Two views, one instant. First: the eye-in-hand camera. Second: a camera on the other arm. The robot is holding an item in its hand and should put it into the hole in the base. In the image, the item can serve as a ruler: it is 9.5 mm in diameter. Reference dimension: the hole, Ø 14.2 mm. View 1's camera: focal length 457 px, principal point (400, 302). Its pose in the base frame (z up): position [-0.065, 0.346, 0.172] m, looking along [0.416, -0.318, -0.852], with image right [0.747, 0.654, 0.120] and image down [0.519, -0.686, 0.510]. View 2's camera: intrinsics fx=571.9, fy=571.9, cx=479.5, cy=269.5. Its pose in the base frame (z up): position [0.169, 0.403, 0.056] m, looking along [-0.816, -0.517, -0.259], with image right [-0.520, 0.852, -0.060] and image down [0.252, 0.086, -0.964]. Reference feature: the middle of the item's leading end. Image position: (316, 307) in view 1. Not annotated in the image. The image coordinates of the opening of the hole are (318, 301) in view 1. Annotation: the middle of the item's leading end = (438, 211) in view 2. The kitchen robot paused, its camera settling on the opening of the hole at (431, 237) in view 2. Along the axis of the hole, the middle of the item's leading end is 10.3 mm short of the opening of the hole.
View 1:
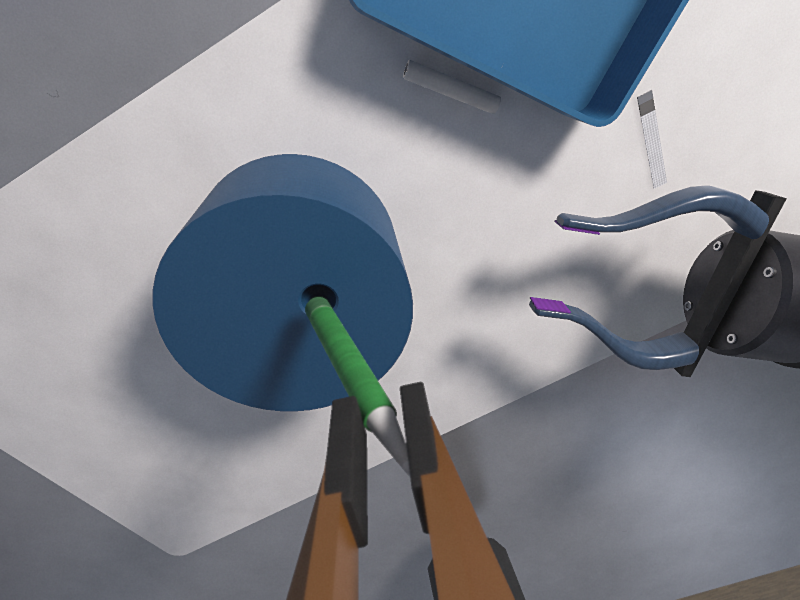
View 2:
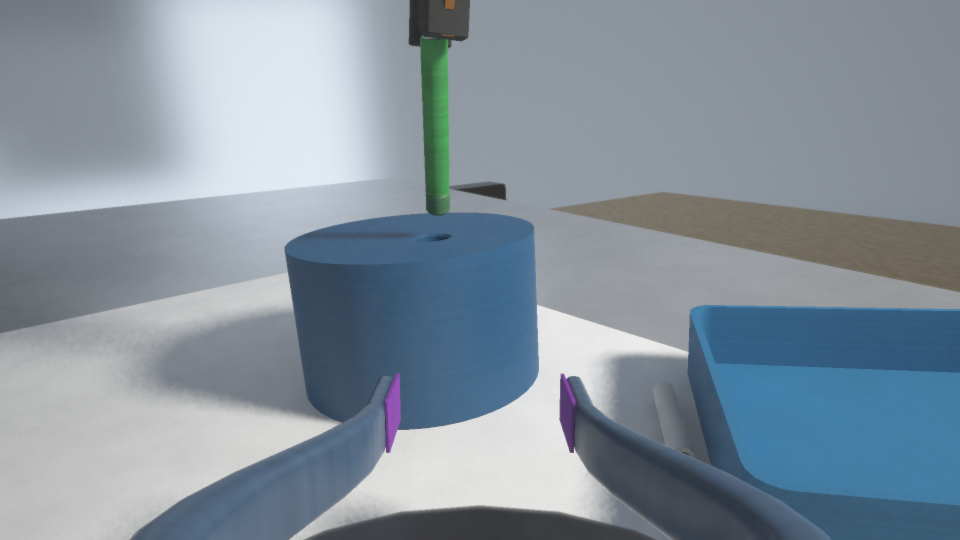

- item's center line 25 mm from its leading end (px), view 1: (335, 340)
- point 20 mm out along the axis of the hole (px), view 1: (316, 328)
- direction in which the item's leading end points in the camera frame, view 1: [-0.41, -0.45, 0.80]
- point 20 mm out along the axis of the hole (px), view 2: (427, 187)
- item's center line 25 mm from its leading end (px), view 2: (436, 151)
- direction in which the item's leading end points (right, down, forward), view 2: [-0.02, 0.85, 0.53]
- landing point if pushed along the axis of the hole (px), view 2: (440, 236)
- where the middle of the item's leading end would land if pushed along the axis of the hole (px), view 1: (317, 293)

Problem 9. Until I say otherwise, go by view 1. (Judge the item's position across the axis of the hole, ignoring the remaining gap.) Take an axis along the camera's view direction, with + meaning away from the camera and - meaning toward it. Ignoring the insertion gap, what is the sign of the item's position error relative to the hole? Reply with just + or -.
-

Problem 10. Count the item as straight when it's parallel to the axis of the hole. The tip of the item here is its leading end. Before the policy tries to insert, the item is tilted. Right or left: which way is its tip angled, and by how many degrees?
Left, 17 degrees

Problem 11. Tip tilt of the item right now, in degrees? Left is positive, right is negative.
+17°

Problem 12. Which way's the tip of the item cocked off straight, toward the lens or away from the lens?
Away

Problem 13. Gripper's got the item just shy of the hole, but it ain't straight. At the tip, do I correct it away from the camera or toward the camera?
Toward
